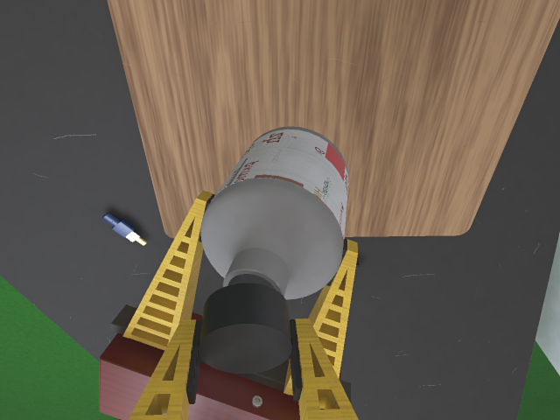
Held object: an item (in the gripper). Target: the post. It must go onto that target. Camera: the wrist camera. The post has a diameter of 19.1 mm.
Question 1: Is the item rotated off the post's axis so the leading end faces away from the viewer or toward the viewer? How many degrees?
1° toward
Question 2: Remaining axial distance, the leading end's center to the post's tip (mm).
6.6 mm
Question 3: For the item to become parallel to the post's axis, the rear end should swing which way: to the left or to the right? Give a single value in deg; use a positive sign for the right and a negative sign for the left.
-16
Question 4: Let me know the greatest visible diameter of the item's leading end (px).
84
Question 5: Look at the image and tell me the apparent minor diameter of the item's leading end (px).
51
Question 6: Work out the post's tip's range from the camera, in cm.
10.8 cm
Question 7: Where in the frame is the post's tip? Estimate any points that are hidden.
(252,293)
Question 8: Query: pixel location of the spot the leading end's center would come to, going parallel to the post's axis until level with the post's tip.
(252,292)
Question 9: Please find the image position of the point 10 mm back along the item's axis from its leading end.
(245,341)
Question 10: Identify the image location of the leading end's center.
(246,309)
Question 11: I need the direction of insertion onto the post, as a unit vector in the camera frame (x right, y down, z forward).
[0.20, -0.54, 0.82]
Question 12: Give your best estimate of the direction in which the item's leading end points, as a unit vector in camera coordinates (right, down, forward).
[-0.06, -0.63, 0.78]
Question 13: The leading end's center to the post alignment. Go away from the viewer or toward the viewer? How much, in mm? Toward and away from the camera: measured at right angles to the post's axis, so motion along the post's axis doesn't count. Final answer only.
0.2 mm away
